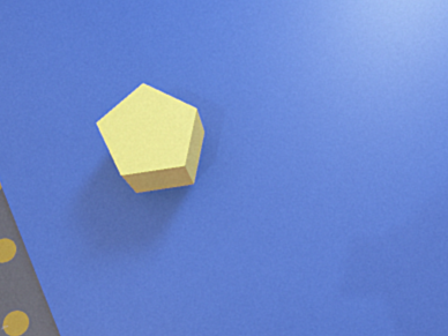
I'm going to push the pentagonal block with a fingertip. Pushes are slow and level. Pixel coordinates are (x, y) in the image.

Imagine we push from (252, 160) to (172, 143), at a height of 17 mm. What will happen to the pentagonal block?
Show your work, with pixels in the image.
In the image, it goes mostly left.
The center of mass is at (155, 141). Projected to the push's height, it's at (152, 137).
The push's line passes through the center of mass.
Pushing left, through the center of mass, slides it with almost no turn.
Answer: It slides along with almost no turn.
